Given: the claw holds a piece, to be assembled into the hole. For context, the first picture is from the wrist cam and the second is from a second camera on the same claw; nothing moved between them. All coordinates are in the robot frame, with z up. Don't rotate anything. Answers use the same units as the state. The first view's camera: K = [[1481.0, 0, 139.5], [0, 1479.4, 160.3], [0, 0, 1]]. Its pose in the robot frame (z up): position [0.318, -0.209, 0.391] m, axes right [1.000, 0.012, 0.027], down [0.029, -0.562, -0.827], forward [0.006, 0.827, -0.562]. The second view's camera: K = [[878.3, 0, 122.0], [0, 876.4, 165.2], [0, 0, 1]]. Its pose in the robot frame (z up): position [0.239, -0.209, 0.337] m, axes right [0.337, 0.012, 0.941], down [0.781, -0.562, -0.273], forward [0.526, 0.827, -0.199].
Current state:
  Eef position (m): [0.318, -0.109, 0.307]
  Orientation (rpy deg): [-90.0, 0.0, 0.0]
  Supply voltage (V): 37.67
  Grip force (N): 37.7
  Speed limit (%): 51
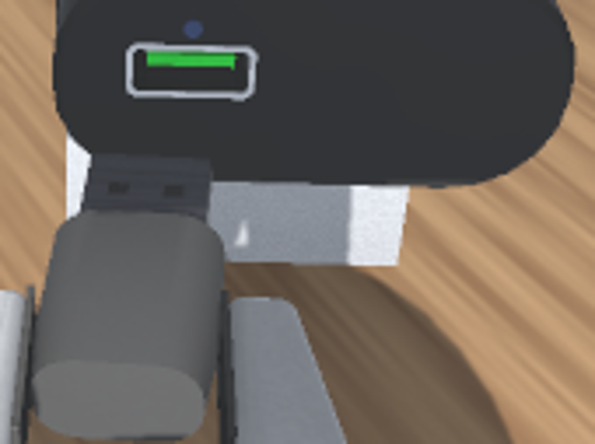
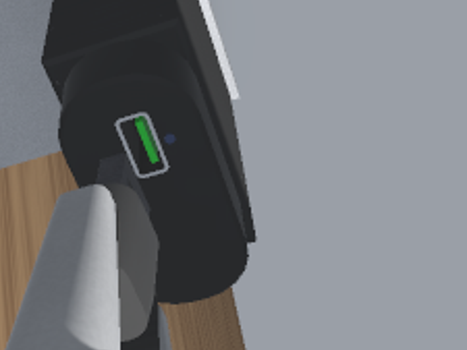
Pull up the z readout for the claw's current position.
0.307 m
